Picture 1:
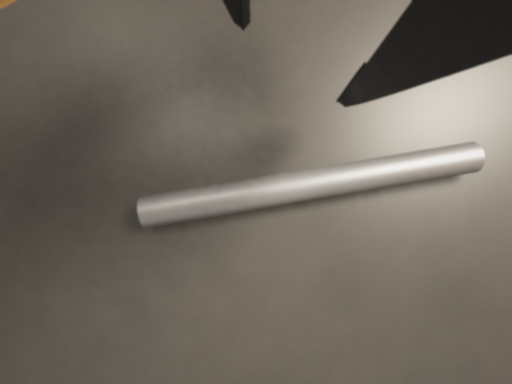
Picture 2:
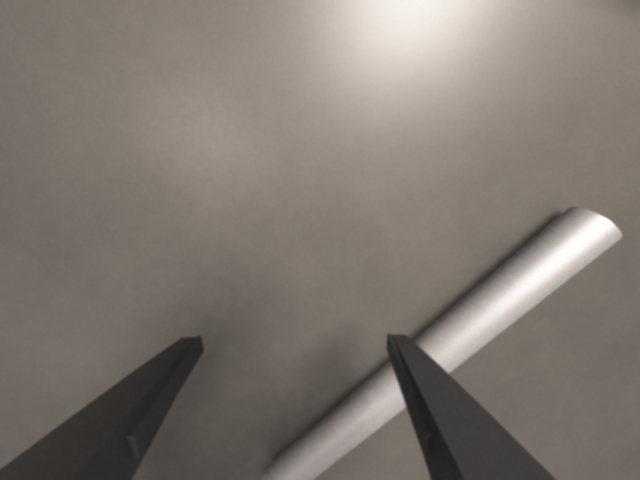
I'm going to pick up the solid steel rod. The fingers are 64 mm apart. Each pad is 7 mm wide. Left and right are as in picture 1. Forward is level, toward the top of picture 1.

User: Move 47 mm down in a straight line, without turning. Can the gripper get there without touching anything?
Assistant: No.
